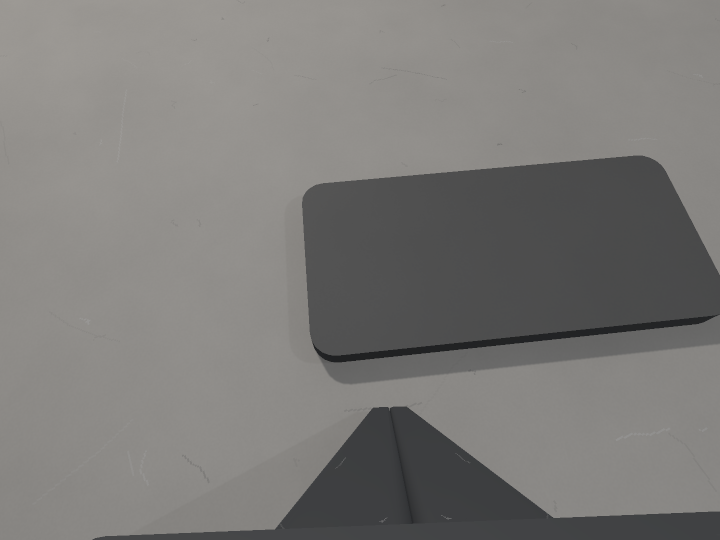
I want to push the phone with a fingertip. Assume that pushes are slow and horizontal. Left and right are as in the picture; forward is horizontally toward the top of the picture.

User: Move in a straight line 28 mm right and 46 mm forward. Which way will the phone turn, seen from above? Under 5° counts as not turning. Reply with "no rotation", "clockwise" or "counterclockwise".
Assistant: clockwise
